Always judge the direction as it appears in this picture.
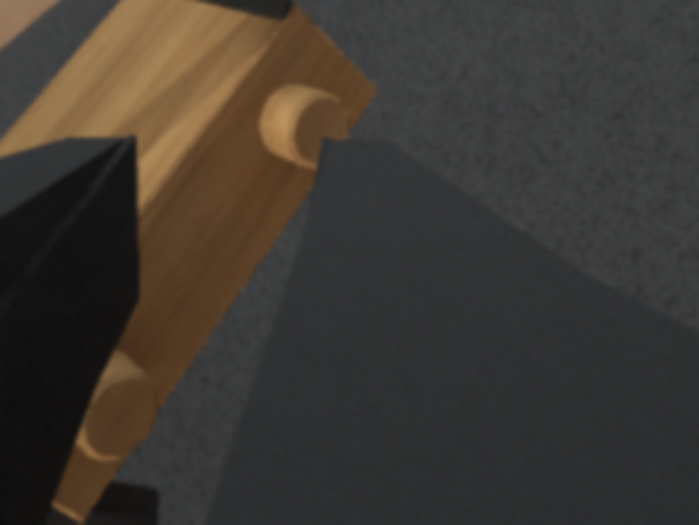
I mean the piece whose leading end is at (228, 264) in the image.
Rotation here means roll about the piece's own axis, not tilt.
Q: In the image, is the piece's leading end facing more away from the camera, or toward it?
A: Toward

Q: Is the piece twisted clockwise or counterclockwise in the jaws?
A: Clockwise
